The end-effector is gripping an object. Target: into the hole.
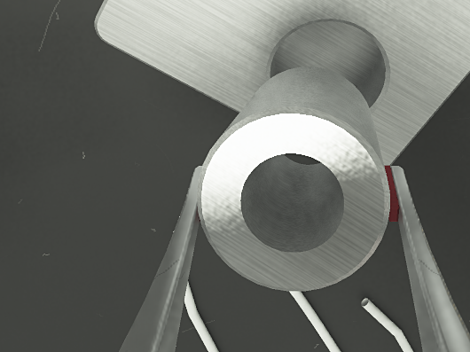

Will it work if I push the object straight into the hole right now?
Not yet. Tilt the object's back end 3° right and 19° farther from the camera, pivoting on its tip. Move the object 0.7 cm right and 0.3 cm closer to the camera. Then push it straight in.
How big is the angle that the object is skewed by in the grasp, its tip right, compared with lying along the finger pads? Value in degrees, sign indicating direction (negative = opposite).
4
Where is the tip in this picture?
(308, 131)
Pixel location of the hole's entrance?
(327, 77)
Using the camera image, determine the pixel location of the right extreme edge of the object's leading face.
(373, 128)
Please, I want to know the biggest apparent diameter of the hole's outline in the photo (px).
116
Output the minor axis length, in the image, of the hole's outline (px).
103
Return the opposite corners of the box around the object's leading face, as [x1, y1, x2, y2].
[244, 66, 373, 193]
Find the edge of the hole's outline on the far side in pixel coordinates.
(330, 127)
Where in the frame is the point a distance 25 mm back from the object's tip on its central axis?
(303, 153)
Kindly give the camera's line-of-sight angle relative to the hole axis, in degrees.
27
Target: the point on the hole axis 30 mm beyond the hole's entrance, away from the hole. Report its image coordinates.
(332, 122)
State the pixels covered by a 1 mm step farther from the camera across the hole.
2.6
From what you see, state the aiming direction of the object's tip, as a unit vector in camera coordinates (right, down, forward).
[0.07, -0.19, 0.98]
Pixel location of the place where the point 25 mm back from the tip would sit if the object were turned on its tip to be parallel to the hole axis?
(309, 180)
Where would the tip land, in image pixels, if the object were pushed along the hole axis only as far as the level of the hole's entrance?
(307, 86)
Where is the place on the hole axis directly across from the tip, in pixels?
(331, 121)
